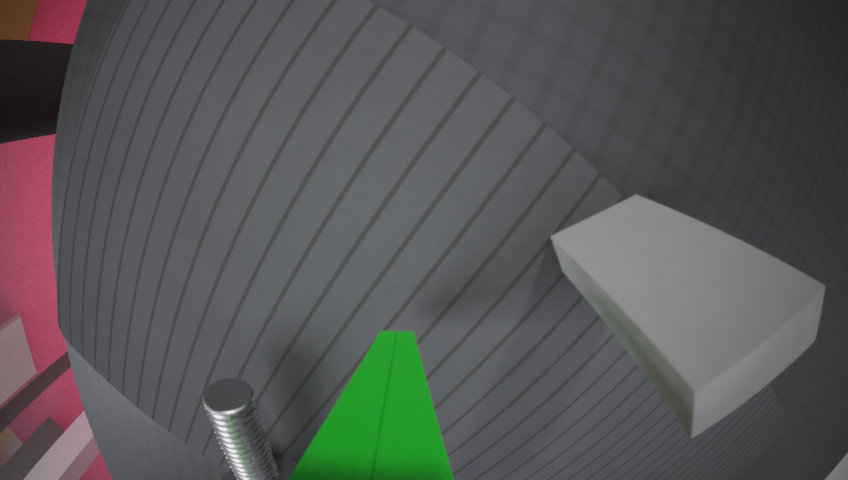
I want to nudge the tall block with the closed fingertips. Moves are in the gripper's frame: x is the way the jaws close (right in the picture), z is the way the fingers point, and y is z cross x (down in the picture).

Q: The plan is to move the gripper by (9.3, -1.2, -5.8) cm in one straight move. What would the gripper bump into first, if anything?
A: Nothing
